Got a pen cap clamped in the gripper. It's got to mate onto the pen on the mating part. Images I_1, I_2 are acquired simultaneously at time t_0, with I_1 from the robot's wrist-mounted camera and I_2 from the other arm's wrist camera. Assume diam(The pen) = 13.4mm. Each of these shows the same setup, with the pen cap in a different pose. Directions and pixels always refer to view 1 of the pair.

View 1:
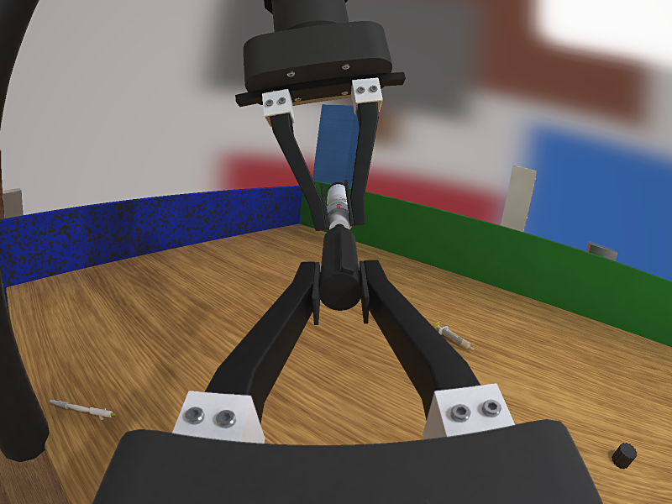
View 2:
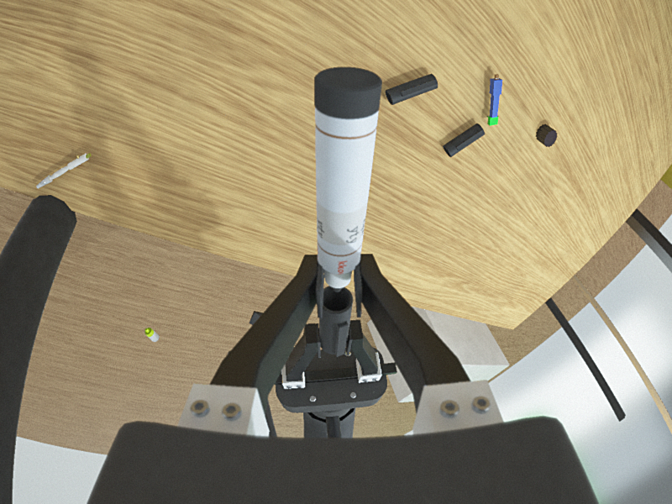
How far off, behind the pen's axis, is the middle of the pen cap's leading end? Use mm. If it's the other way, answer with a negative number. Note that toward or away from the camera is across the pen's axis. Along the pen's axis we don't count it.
0

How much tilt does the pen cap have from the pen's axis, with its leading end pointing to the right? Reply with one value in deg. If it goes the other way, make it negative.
0

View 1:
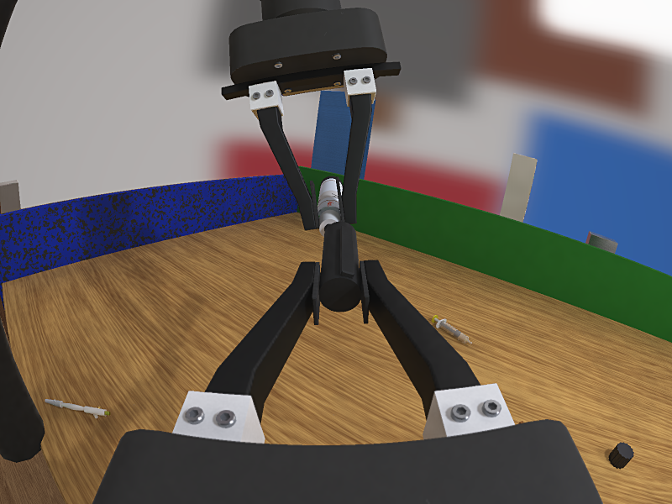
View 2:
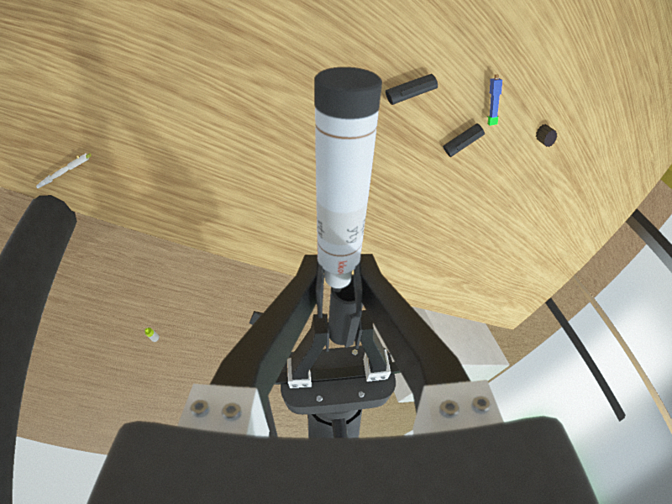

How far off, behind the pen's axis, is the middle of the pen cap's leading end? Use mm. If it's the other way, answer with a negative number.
0

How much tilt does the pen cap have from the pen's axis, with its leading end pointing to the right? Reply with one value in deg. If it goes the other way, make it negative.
+1
